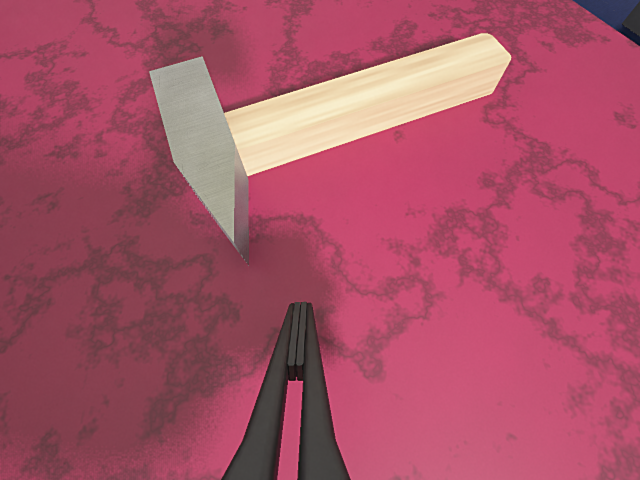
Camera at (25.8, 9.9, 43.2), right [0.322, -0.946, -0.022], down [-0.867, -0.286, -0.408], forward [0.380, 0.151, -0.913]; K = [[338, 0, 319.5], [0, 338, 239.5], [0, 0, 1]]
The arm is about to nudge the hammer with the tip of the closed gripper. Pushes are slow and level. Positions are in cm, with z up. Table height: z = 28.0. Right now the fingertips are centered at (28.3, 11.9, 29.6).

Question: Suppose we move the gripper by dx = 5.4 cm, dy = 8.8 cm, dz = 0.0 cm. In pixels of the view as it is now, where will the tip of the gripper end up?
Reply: (174, 151)

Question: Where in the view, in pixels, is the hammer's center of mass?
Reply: (220, 140)

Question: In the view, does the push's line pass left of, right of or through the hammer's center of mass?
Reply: Left of it

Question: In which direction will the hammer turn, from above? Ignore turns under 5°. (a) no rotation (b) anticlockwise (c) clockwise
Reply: c

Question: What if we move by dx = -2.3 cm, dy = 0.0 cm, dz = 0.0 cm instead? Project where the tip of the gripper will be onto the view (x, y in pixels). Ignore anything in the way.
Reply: (280, 367)
